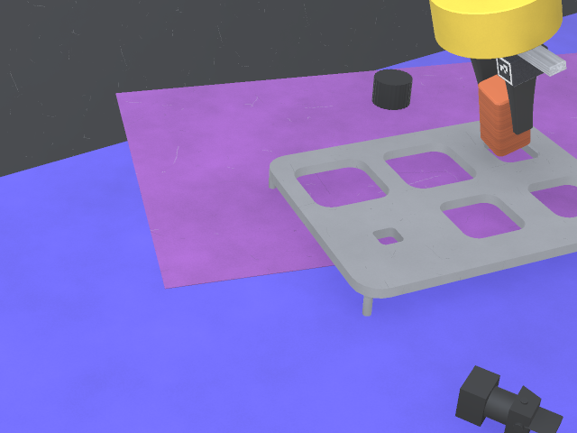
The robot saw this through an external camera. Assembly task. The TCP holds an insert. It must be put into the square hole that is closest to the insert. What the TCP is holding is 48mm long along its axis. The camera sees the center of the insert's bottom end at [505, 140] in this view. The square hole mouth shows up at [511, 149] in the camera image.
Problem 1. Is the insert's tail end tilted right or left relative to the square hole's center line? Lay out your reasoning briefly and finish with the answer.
Tip at [505, 140]
30 mm back along its center line: [504, 107]
If it were straight, that would be at [512, 99]
The difference has a component of 6.5 px left
At about 1.59 px/mm, that's 6.5 / 1.59 = 4.1 mm
Its tail end leans asin(4.1 / 30) = 8° that way, so its tip points right
So: Left
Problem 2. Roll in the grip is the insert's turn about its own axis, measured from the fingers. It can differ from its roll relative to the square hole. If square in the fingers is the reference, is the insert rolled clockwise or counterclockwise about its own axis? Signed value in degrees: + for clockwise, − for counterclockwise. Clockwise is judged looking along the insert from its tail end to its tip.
+1
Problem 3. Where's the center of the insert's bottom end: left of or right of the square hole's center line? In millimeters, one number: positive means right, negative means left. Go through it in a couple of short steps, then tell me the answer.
Tip at [505, 140], square hole at [511, 149]
Gap along the axis ≈ 7.8 mm
Pushed straight in, it lands at [503, 150]
Its miss has a component of 7.4 px left
Scale that way ≈ 1.53 px/mm
Offset = 7.4 / 1.53 = 4.8 mm
So: -4.8
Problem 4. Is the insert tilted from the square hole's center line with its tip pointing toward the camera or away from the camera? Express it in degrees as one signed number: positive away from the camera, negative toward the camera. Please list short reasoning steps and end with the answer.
If it were straight, the insert would be seen about 63° from end-on
It's seen about 45° from end-on
Its tail end leans 63 - 45 = 18° toward the camera, so its tip points away from the camera
So: +18
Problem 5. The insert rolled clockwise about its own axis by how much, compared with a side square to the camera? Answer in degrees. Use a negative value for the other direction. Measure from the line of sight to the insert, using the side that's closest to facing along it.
-32
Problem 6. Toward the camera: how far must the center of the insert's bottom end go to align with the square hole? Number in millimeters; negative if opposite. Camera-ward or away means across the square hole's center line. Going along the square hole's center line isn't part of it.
-3.6
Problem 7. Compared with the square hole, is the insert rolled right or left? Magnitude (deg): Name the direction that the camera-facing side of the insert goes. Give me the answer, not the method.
0 deg
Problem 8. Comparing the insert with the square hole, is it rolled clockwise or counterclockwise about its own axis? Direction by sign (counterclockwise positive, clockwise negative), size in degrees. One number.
0
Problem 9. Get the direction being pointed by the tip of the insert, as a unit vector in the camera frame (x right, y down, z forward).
[0.19, 0.64, 0.74]
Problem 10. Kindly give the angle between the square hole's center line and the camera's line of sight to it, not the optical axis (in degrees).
62 deg
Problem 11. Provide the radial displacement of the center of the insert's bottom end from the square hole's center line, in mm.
6.1 mm
